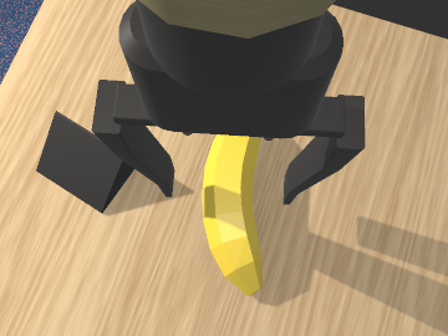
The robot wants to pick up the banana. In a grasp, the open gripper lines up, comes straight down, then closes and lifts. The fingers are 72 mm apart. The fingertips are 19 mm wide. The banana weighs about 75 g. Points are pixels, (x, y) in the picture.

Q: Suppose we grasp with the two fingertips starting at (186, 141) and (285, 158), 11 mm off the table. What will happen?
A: It's held firmly, and lifts cleanly.
